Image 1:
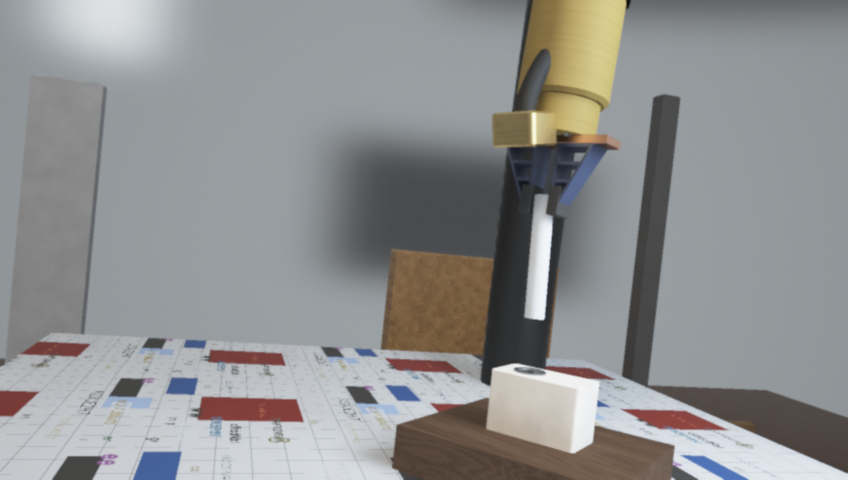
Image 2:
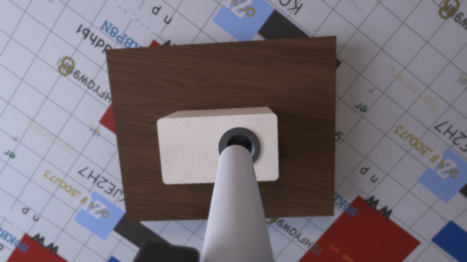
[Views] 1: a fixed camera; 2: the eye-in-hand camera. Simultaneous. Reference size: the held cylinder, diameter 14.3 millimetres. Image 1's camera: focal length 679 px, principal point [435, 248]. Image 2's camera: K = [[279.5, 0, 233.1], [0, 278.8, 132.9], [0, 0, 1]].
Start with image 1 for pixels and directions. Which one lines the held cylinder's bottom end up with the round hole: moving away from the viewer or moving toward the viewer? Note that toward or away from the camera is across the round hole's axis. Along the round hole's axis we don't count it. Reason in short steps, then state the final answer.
Image 1: tip at [534, 318], round hole at [529, 370]
Image 2: tip at [235, 161], round hole at [239, 148]
Let g be the gap along the axis, d the offset away from image 1's camera, and s the offset to the right in image 1
s ≈ -0.9 mm
In image 1 it looks 37.7 mm out along the axis: 0.98 g + 0.18 d = 37.7
In image 2 it looks 5.6 mm out along the axis: 0.23 g + 0.83 d + 0.51 s = 5.6
Solving: g = 39.1 mm, d = -3.5 mm
Final answer: Away
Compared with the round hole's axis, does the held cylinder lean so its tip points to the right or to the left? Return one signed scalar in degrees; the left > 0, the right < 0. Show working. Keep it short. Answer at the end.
Tip at [534, 318]
50 mm back along its center line: [540, 249]
If it were straight, that would be at [541, 249]
The difference has a component of 1.7 px to the left
At about 1.39 px/mm, that's 1.7 / 1.39 = 1.2 mm
Its tail end leans asin(1.2 / 50) = 1° that way, so its tip points to the right
Final answer: -1
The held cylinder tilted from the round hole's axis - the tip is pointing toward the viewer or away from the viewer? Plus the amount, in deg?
Toward, 2 deg
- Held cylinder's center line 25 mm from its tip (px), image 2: [236, 182]
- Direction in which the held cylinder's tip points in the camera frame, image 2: [0.00, -0.20, 0.98]
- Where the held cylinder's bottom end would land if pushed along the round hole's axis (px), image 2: [237, 142]
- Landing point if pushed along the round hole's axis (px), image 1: [528, 371]
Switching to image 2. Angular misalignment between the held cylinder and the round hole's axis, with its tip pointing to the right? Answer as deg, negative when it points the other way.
-2
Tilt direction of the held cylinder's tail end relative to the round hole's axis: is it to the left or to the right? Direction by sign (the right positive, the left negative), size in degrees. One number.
2
